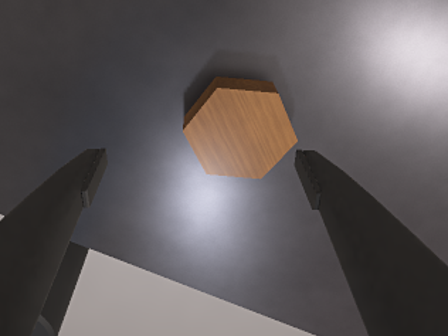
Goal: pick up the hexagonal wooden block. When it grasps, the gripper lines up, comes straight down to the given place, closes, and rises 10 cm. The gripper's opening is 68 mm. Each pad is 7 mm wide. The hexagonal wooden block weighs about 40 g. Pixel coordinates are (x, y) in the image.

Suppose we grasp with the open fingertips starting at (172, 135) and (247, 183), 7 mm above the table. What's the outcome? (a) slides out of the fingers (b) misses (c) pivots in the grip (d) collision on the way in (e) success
a
